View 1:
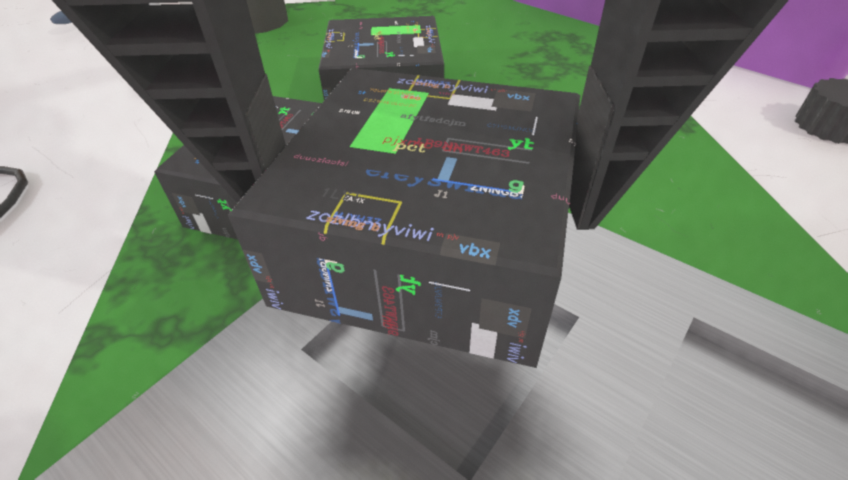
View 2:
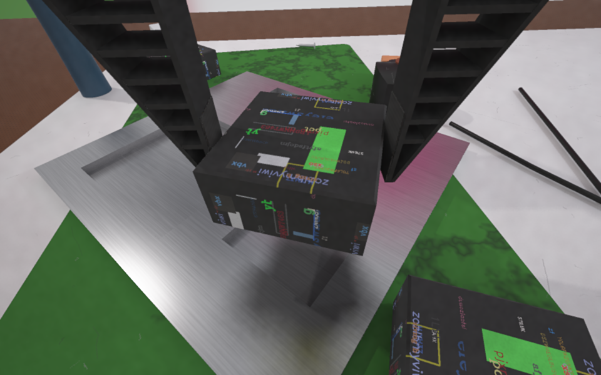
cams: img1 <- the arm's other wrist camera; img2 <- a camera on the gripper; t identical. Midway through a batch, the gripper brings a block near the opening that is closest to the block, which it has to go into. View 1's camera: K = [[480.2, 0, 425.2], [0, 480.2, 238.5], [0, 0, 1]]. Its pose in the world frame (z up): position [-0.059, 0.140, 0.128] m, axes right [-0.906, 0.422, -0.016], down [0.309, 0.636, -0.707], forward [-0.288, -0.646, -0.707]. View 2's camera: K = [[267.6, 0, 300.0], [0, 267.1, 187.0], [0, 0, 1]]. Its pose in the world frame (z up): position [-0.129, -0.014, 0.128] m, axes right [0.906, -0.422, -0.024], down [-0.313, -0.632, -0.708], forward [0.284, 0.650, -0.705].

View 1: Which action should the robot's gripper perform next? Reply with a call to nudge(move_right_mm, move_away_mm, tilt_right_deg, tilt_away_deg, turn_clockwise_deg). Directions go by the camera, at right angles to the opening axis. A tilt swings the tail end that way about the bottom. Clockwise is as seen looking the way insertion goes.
nudge(3.5, -2.5, 0, 0, 22)

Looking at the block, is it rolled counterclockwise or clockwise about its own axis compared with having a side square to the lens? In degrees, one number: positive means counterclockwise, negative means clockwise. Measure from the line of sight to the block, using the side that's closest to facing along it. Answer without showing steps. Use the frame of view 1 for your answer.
-16

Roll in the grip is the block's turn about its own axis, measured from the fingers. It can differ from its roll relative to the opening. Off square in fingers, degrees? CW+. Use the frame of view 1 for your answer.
+16°

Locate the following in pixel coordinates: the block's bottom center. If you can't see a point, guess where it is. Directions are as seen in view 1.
(430, 241)

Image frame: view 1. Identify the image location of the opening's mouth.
(443, 332)

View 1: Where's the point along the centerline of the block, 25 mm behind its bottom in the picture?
(428, 158)

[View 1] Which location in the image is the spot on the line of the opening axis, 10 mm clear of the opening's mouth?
(443, 312)

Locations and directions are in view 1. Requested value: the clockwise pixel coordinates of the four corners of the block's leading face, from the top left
(364, 160), (555, 189), (531, 365), (273, 306)

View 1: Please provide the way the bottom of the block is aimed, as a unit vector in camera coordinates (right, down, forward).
[0.02, 0.71, 0.71]

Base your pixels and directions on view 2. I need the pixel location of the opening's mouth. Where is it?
(298, 230)

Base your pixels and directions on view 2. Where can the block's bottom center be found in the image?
(303, 186)

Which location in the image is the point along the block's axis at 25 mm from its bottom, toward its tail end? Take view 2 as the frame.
(303, 140)

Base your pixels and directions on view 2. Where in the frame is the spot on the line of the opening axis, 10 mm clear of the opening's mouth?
(298, 218)

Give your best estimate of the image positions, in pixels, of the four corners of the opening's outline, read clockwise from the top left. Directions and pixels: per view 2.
(221, 239), (291, 178), (372, 221), (309, 307)

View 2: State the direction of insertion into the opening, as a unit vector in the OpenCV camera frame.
[0.02, 0.71, 0.71]

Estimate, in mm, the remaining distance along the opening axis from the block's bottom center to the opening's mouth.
36.3 mm

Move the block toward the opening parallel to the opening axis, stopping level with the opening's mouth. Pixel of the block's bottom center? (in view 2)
(304, 234)

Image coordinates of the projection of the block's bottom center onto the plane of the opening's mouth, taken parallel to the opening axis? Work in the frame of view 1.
(431, 325)
